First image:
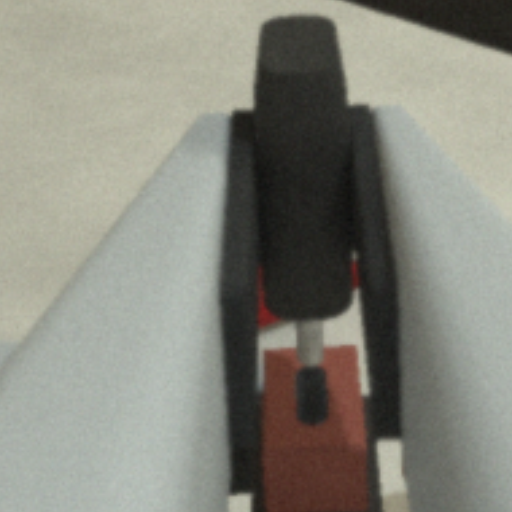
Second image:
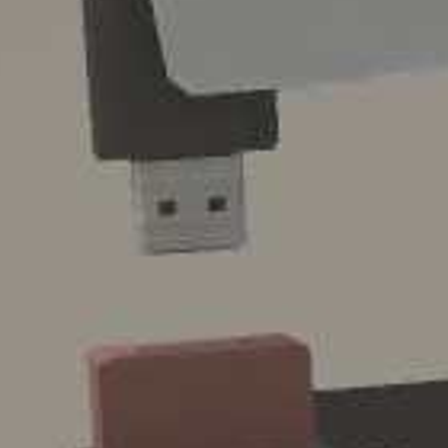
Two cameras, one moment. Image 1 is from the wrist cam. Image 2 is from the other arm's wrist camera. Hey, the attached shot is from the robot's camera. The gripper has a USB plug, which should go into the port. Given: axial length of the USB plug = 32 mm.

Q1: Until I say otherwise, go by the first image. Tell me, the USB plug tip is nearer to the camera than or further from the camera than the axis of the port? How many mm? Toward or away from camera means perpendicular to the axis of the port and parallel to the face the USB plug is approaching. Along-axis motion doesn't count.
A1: Nearer, 0.3 mm
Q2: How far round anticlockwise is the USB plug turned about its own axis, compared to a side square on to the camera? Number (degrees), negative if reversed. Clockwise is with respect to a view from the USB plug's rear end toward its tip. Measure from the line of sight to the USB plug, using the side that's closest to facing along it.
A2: 0
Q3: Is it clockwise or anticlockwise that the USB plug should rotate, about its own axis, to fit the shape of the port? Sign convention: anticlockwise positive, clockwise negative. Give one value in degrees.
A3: 0
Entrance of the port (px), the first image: [311, 394]
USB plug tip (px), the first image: [309, 339]
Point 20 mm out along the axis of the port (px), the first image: [304, 224]
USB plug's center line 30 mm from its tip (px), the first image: [299, 60]
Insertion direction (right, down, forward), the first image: [0.04, 0.88, 0.48]
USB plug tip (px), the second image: [192, 251]
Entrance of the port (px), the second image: [195, 345]
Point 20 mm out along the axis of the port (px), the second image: [177, 71]
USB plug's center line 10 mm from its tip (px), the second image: [183, 114]
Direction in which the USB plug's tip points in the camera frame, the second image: [0.06, 0.99, 0.14]
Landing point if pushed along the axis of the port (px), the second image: [198, 345]
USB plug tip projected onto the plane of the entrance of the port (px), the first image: [312, 396]
